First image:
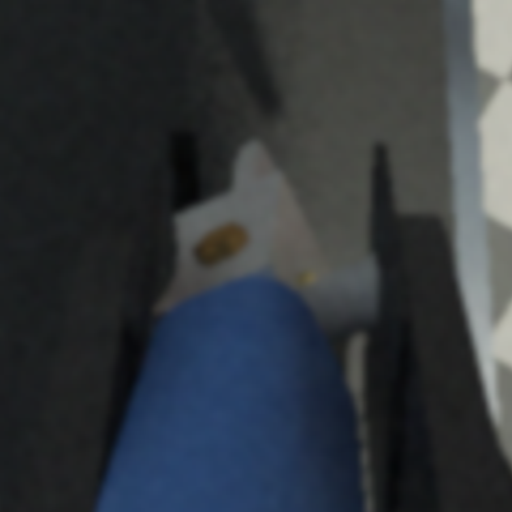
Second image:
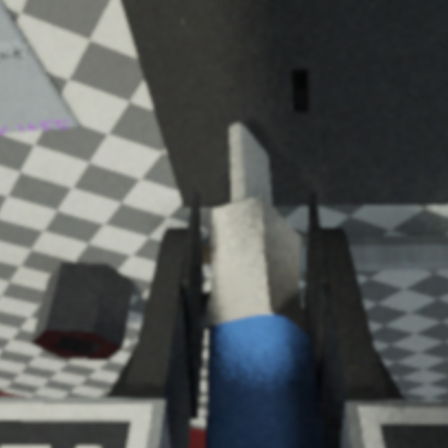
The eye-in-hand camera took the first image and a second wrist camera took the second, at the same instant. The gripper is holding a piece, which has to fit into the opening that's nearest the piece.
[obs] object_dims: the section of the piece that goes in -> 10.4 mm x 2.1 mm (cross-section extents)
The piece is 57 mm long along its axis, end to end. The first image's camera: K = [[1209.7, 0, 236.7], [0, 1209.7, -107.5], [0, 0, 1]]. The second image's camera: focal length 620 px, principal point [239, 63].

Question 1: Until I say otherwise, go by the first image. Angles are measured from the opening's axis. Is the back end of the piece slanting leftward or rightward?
It slants leftward.
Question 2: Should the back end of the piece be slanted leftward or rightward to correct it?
It should be slanted rightward.
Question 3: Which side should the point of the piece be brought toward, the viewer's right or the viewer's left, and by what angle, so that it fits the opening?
The viewer's left, 5°
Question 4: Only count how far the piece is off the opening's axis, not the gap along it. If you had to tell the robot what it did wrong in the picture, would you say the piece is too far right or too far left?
I'd say it's too far right.
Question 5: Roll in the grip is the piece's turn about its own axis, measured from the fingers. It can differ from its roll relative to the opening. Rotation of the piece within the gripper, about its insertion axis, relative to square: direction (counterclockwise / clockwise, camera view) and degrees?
counterclockwise, 26°
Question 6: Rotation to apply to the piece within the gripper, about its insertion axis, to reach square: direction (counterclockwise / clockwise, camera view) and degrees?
clockwise, 26°
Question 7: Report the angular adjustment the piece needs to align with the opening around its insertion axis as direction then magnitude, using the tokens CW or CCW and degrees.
CW 22
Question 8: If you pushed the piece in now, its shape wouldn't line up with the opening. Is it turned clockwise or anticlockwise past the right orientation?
It's turned anticlockwise past it.
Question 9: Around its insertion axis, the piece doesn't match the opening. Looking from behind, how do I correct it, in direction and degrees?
Clockwise by 22°
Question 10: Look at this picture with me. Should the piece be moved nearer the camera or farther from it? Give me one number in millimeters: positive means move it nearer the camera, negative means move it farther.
-3 mm
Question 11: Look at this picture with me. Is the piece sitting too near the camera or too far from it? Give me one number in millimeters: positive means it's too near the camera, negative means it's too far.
+3 mm
